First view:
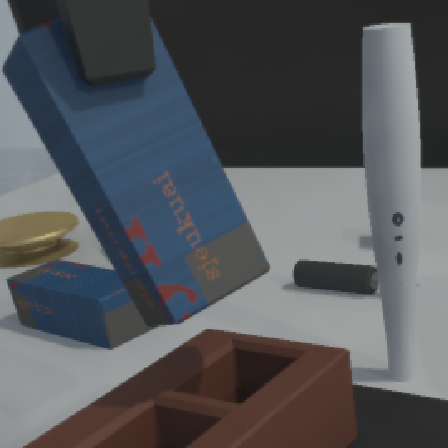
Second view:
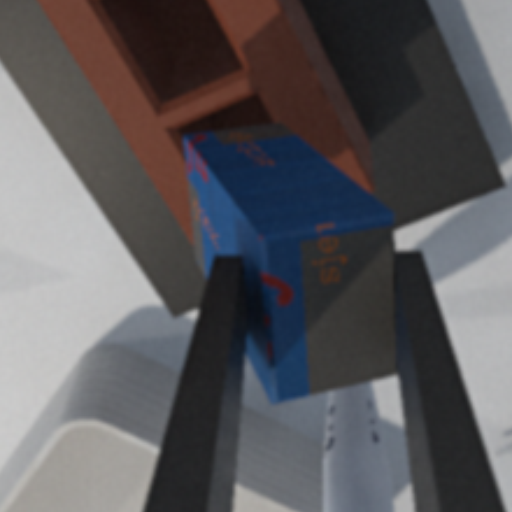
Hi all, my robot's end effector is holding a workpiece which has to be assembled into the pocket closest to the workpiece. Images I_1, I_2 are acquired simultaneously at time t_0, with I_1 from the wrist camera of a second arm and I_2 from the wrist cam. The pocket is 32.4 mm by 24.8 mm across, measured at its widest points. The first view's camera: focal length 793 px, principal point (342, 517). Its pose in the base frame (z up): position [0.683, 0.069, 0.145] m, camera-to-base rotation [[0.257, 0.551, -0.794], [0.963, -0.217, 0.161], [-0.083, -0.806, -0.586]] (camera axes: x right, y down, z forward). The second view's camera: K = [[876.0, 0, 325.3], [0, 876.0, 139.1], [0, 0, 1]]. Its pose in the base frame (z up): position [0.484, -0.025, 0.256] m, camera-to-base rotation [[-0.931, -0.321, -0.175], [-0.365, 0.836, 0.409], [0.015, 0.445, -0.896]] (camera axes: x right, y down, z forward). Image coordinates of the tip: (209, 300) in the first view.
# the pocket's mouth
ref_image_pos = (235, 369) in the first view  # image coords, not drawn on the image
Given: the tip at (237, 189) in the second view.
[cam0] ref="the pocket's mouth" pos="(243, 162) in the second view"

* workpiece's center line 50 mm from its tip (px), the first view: (114, 118)
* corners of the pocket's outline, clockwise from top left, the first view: (169, 386), (233, 342), (298, 352), (238, 399)
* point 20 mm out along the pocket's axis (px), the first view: (224, 304)
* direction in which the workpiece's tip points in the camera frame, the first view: [0.41, 0.81, 0.42]
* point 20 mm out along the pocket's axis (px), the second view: (238, 199)
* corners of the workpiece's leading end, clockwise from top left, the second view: (186, 137), (276, 125), (284, 238), (197, 253)
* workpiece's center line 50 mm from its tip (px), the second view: (297, 264)
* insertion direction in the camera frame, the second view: [-0.01, -0.44, 0.90]
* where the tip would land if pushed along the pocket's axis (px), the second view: (243, 148)
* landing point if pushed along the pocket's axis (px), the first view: (223, 373)
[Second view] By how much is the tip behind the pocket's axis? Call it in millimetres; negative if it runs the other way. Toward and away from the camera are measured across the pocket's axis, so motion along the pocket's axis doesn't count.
-4
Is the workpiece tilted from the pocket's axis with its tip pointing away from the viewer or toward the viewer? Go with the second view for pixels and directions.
away
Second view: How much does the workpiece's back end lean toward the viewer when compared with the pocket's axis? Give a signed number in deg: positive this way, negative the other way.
+14.5
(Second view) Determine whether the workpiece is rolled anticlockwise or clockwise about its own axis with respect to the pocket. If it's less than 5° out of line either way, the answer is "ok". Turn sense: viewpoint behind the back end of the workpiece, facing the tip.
clockwise
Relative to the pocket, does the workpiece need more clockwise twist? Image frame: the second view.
No.
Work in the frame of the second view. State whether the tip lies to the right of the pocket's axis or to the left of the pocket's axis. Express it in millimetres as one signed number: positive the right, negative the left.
-1
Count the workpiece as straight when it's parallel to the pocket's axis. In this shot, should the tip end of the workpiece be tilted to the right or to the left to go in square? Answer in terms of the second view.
It should be tilted to the right.
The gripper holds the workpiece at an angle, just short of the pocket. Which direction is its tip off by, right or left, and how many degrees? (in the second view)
Left, 16.0 degrees
